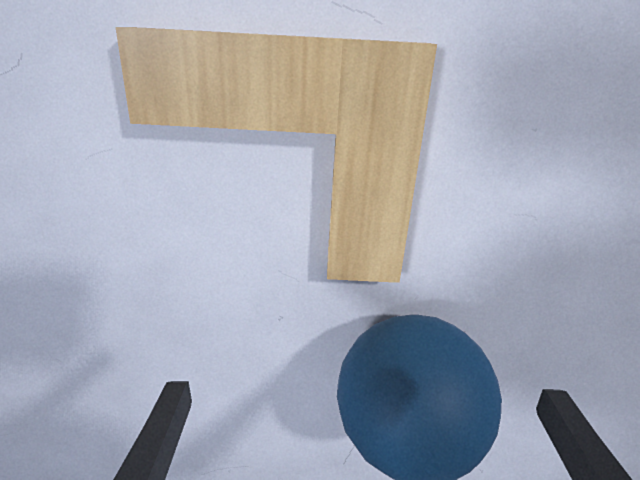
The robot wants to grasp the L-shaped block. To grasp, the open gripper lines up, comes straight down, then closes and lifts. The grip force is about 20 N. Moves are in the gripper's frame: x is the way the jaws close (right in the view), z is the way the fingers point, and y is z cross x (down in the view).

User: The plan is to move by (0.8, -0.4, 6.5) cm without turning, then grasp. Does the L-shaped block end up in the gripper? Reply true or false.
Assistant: false
